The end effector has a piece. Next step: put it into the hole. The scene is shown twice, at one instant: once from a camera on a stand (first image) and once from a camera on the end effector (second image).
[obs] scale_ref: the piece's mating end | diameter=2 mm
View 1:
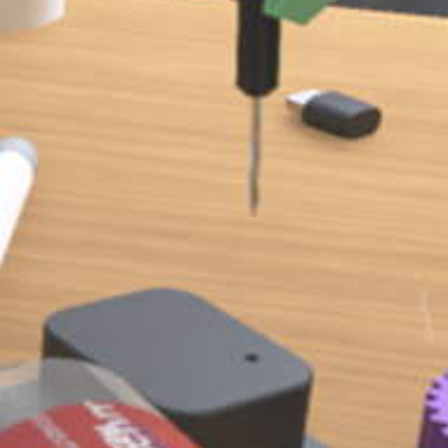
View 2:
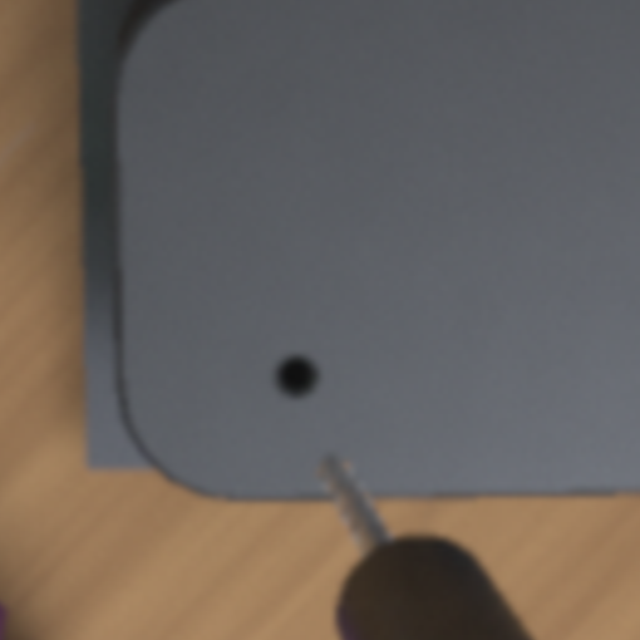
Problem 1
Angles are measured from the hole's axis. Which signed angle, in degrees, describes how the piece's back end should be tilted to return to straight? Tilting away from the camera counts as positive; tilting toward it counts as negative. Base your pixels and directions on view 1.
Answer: -4°
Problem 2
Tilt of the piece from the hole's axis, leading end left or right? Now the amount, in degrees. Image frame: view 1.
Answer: Right, 5°
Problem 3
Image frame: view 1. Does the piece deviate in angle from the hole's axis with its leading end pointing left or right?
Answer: Right
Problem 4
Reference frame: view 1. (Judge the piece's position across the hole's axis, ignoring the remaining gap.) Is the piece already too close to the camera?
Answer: Yes
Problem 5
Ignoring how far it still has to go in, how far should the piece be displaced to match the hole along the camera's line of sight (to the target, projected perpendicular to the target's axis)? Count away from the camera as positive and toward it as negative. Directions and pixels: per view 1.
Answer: +3 mm
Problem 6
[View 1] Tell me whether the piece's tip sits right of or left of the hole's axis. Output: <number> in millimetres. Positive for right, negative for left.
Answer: -3
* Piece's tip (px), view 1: (253,216)
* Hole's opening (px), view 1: (251,357)
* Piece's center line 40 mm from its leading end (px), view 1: (259,15)
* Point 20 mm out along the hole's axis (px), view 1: (263,269)
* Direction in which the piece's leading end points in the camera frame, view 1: [0.02, 0.95, 0.31]
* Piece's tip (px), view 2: (325,457)
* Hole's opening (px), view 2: (296,376)
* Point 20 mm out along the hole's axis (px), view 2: (310,460)
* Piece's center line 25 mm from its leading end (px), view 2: (410,602)
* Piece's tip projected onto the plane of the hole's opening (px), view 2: (299,321)
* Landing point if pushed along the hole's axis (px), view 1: (234,361)
